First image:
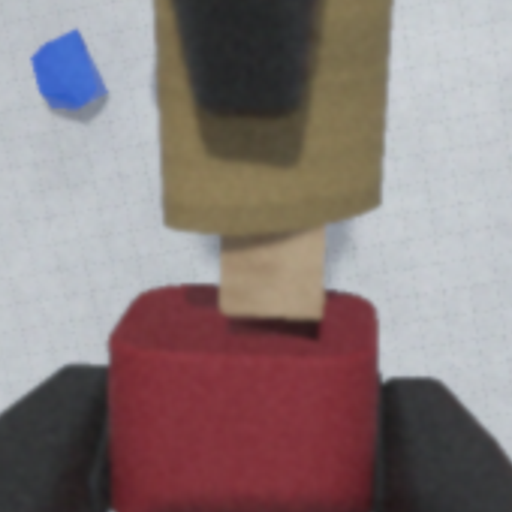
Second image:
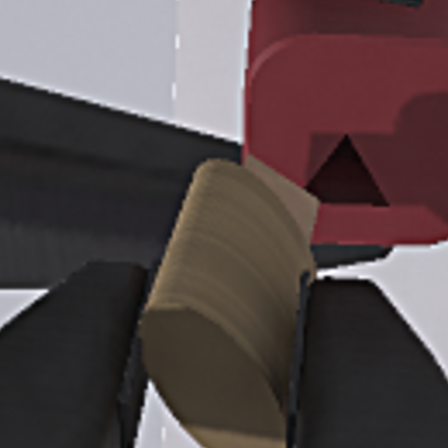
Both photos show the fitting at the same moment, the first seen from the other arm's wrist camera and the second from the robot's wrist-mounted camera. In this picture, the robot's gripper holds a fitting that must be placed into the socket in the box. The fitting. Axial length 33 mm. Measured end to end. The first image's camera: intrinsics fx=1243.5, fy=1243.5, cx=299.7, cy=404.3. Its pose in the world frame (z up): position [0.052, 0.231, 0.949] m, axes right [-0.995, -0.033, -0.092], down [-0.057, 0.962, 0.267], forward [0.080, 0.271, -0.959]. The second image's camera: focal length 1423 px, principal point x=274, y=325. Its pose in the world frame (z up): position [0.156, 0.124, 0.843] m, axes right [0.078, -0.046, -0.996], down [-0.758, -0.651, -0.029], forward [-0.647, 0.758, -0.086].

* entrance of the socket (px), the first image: x=289, y=324
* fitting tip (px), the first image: x=274, y=305
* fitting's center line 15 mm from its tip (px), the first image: x=276, y=155
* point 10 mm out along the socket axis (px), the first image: x=292, y=231
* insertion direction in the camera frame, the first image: [-0.03, 0.94, 0.34]
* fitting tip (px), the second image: x=270, y=192
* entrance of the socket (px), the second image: x=343, y=181
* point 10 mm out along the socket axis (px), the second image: x=343, y=233
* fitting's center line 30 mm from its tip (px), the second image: x=221, y=368
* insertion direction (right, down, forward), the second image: [0.03, -0.65, 0.76]
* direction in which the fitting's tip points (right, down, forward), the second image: [0.15, -0.63, 0.76]
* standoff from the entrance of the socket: 4.4 mm
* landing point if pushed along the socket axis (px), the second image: x=271, y=170
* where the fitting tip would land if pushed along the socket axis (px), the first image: x=273, y=348

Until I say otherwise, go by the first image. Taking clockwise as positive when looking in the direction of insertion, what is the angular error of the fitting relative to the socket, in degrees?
-28°

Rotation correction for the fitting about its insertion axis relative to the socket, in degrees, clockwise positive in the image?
+28

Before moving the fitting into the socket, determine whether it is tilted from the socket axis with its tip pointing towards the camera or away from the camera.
away

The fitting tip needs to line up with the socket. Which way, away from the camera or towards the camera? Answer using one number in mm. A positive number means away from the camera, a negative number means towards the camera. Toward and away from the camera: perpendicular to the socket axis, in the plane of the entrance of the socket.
8.2
